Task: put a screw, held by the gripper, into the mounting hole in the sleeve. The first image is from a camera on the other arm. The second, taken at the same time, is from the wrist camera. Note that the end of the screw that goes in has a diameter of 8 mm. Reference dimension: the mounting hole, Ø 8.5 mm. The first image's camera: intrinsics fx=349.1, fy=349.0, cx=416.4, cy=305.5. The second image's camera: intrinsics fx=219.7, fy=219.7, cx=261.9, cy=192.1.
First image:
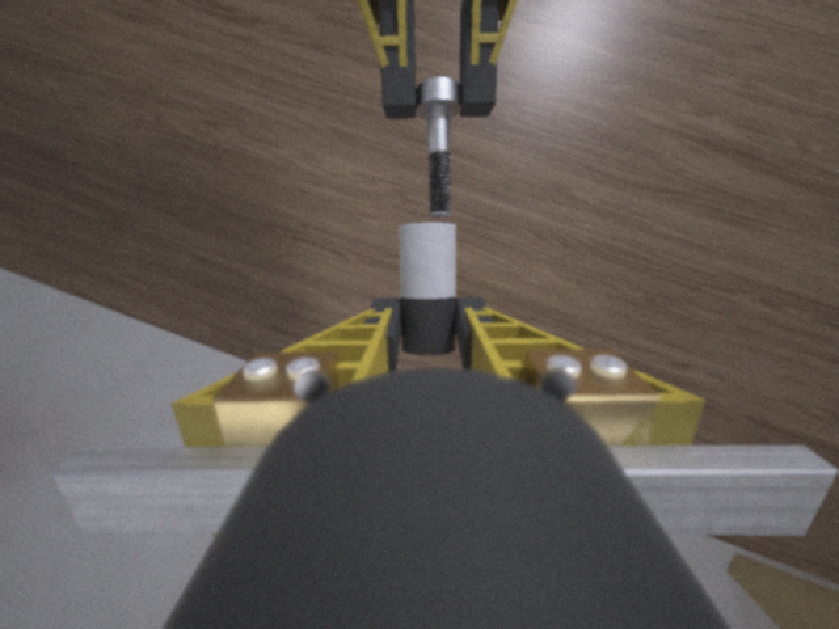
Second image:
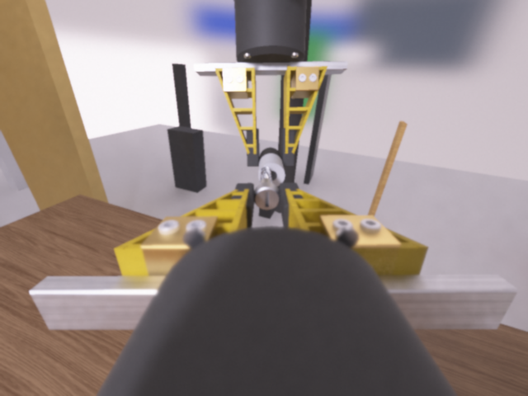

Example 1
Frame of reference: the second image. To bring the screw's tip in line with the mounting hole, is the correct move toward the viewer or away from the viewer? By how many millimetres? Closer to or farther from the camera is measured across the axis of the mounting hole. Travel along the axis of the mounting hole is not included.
Away, 5.5 mm
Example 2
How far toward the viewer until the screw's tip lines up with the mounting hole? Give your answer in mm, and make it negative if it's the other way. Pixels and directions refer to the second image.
-5.5
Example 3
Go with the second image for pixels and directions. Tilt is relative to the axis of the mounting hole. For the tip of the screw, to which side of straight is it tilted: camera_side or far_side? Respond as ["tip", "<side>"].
["tip", "camera_side"]
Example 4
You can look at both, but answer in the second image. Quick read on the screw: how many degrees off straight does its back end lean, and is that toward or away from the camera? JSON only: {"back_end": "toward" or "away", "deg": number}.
{"back_end": "away", "deg": 2}
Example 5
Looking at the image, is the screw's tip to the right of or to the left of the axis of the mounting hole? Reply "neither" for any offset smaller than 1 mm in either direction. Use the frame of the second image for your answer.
Left
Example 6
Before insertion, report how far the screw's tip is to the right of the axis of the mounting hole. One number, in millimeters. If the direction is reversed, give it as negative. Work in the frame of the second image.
-4.3
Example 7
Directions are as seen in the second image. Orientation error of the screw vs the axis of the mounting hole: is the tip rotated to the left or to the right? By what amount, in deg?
Left, 1°
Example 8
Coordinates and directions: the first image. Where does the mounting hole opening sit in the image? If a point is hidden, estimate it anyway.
[427, 226]
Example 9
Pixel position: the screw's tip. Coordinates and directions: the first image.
[440, 215]
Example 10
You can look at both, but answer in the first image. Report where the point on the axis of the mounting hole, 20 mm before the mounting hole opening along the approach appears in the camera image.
[426, 168]
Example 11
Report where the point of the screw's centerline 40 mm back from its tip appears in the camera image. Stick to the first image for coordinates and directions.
[438, 93]
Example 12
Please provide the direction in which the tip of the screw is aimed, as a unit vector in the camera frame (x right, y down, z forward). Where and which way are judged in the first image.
[0.03, 1.00, 0.08]
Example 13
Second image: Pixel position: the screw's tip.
[265, 170]
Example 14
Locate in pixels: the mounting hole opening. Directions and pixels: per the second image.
[271, 175]
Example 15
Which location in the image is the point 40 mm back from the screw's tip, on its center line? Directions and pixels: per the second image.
[267, 197]
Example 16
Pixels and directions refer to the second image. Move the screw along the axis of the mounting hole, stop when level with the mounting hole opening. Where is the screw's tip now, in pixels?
[265, 169]
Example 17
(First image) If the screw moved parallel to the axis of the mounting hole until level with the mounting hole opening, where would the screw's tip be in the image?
[440, 224]
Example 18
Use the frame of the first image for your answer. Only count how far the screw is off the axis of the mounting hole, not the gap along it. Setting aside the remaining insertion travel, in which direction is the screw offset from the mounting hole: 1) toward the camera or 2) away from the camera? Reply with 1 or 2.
1
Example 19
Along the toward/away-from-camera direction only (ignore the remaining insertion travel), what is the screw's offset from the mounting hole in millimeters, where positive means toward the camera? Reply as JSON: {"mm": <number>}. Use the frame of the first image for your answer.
{"mm": 5.2}
